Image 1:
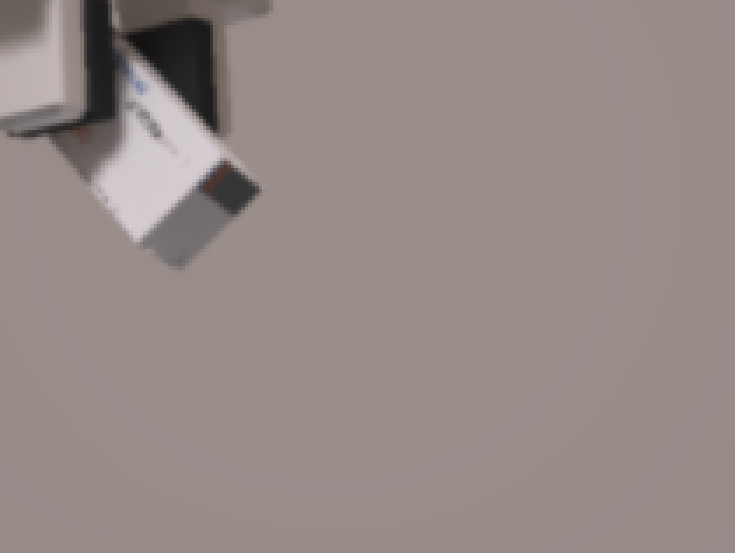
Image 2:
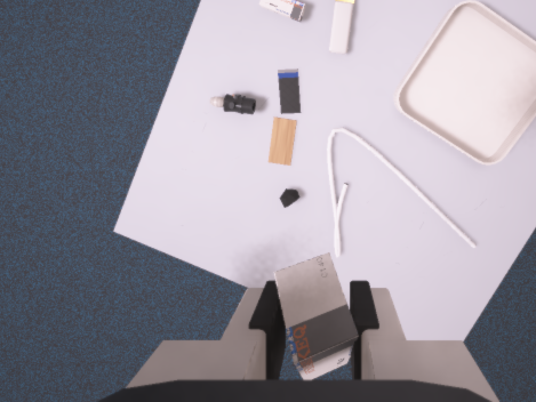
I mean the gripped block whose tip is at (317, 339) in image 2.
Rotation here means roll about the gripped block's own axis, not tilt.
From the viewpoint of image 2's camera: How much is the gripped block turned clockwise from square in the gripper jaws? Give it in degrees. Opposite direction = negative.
-19.8
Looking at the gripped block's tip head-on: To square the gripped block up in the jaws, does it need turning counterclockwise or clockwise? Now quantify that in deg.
Counterclockwise, 19.8°
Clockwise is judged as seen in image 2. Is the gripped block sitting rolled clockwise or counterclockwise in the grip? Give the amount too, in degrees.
Counterclockwise, 19.8°
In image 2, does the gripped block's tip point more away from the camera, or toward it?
Away
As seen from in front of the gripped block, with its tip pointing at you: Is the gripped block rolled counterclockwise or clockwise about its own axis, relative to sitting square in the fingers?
Clockwise
